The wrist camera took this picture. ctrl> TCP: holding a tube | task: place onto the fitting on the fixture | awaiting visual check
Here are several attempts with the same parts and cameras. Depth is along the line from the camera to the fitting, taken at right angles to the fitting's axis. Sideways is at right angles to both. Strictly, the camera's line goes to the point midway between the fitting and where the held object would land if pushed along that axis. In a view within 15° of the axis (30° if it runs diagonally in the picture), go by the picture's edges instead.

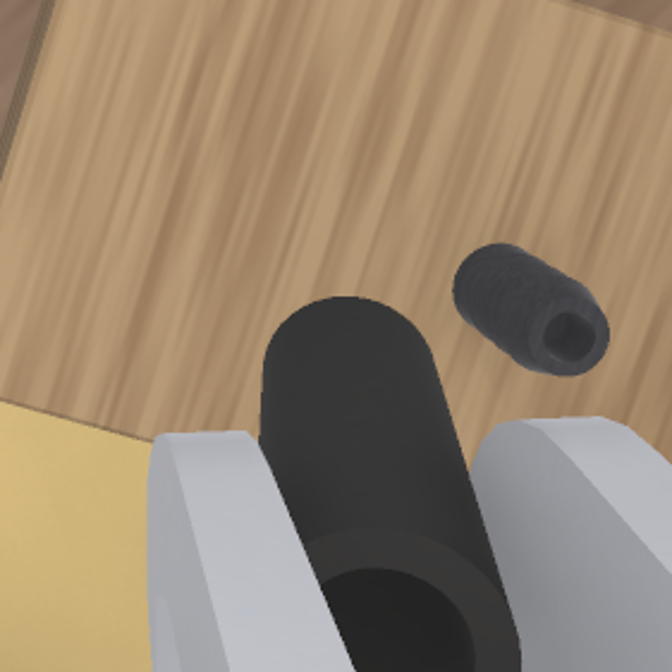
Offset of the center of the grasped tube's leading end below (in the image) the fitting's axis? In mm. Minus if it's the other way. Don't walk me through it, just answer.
+2.0

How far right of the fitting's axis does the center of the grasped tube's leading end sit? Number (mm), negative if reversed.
-19.7

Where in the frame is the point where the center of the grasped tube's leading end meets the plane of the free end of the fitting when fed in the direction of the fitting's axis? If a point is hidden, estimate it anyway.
(337, 363)

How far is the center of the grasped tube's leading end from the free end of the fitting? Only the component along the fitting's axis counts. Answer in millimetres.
3.1 mm

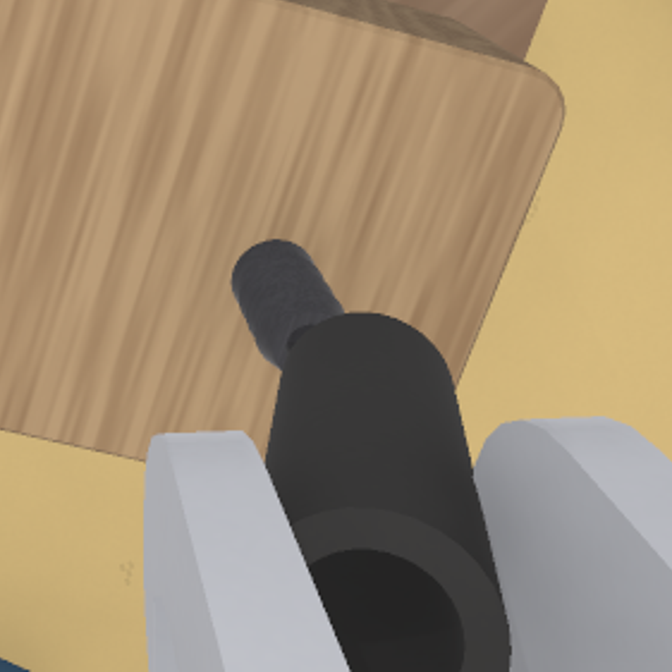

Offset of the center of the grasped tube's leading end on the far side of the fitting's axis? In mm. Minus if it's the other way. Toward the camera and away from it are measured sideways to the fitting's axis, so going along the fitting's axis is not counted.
-1.8

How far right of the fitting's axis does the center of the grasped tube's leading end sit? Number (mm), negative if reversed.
+2.2

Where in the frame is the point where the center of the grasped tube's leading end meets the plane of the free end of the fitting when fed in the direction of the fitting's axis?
(322, 319)

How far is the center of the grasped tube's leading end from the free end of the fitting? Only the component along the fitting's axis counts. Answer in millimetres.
13.1 mm

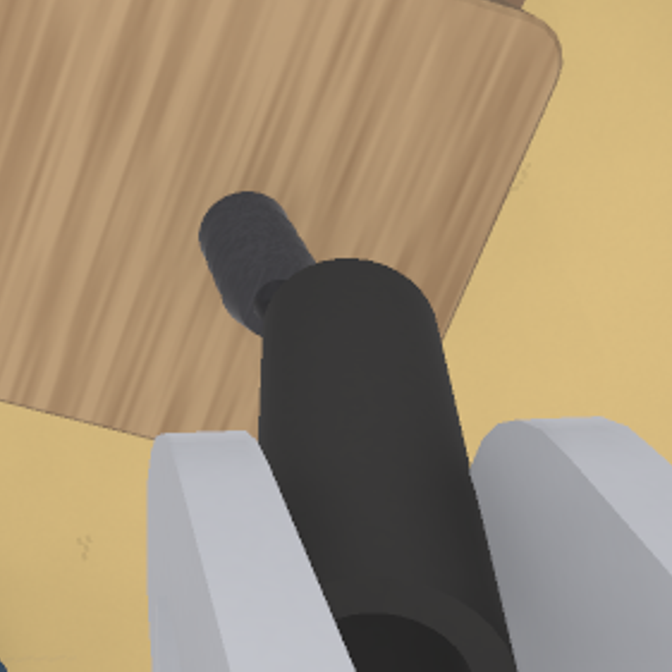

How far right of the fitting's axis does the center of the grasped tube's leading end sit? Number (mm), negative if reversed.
+3.8

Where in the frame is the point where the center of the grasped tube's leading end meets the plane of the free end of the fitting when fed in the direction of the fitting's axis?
(329, 301)

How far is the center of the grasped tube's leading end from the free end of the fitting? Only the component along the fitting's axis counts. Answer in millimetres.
5.7 mm

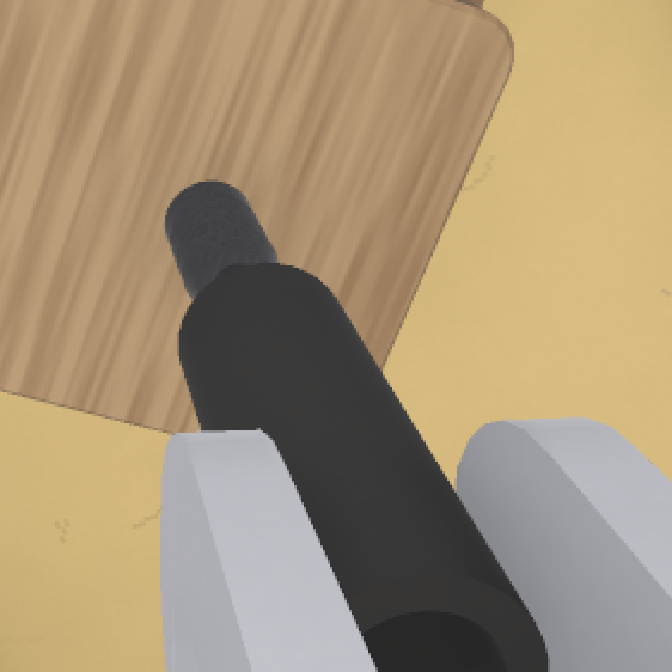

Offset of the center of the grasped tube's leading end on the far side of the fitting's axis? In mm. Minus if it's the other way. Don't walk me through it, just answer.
0.0

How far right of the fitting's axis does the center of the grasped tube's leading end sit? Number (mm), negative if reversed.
0.0

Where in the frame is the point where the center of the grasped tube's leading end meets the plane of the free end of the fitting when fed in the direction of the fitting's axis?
(237, 286)

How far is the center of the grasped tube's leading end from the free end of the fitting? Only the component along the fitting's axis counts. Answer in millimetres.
9.5 mm
